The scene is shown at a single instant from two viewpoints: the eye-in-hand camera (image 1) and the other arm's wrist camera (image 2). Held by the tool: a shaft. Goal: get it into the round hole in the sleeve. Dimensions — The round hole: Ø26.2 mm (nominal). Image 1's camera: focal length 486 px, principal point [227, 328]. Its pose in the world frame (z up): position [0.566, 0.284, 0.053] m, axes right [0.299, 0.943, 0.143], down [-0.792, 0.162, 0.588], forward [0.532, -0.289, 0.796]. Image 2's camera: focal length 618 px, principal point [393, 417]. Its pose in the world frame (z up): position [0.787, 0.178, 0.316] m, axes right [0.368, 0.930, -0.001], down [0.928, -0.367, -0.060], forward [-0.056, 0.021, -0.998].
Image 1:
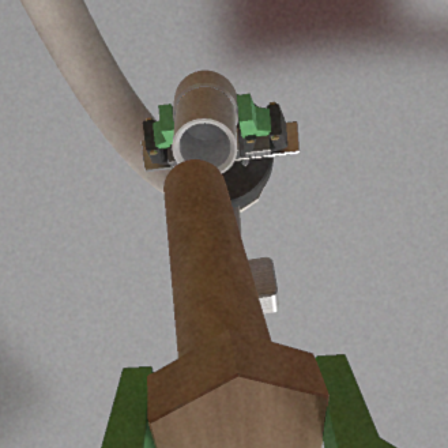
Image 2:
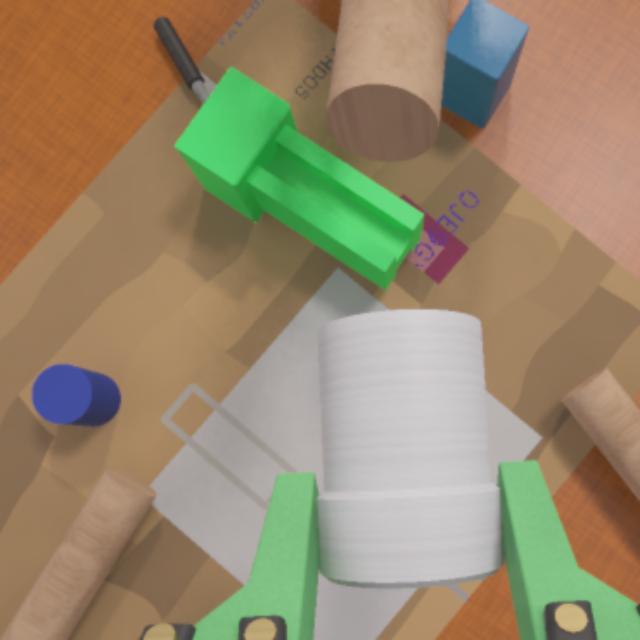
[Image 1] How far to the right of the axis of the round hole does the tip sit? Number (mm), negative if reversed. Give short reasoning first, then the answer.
Tip at [194, 189], round hole at [204, 149]
Gap along the axis ≈ 50.7 mm
Pushed straight in, it lands at [197, 124]
Its miss has a component of 8.0 px to the left
Scale that way ≈ 2.04 px/mm
Offset = 8.0 / 2.04 = 3.9 mm
Final answer: -3.9
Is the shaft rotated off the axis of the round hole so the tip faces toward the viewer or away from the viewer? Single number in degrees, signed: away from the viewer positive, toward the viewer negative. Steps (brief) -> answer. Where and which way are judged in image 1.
Tip at [194, 189]
50 mm back along its center line: [207, 257]
If it were straight, that would be at [190, 276]
The difference has a component of 17.9 px toward the viewer
At about 2.05 px/mm, that's 17.9 / 2.05 = 8.7 mm
Its tail end leans asin(8.7 / 50) = 10° that way, so its tip points away from the viewer
Final answer: 10
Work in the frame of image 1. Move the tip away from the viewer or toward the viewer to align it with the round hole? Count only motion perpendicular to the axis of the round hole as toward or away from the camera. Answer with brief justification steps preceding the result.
Image 1: tip at [194, 189], round hole at [204, 149]
Image 2: tip at [382, 126], round hole at [399, 330]
Let g be the gap along the axis, d the offset away from image 1's camera, and s the offset to the right in image 1
s ≈ -3.9 mm
In image 1 it looks 15.7 mm out along the axis: 0.53 g + 0.85 d + 0.01 s = 15.7
In image 2 it looks 46.5 mm out along the axis: 0.98 g + 0.21 d + 0.04 s = 46.5
Solving: g = 50.4 mm, d = -12.9 mm
Final answer: away
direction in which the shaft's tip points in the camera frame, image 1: [-0.14, -0.67, 0.73]
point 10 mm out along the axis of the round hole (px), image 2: [396, 281]
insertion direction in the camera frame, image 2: [0.05, 1.00, -0.08]
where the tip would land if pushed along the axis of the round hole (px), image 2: [394, 344]
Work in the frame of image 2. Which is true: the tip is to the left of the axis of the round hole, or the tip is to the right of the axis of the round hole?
left
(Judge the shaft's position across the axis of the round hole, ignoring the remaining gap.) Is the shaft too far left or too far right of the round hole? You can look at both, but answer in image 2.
left
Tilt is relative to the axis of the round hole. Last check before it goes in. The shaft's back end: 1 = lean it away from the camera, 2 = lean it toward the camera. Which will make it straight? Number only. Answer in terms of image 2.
2
